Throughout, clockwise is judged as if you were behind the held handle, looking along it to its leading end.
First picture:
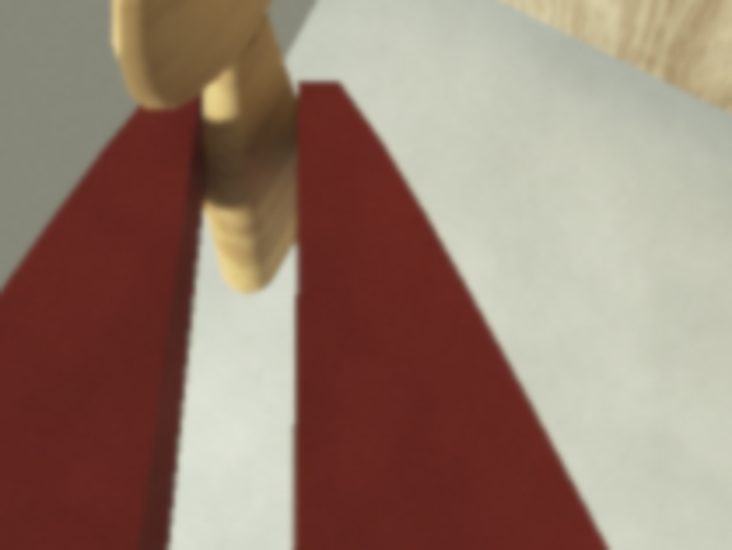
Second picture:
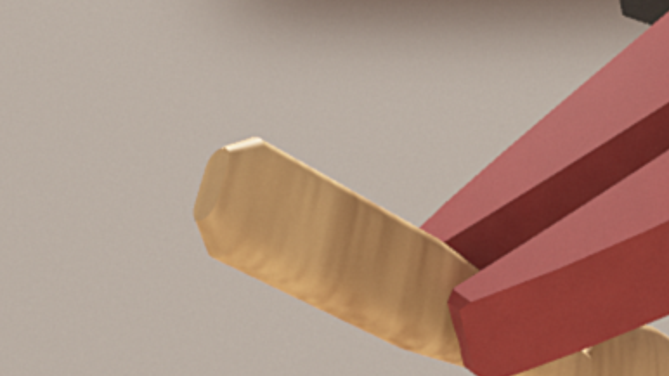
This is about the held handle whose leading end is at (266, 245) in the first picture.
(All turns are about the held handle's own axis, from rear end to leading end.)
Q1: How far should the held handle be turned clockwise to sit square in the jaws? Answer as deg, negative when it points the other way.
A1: -29.9
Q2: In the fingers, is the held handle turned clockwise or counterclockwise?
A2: Clockwise
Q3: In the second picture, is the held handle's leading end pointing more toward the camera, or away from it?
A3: Toward
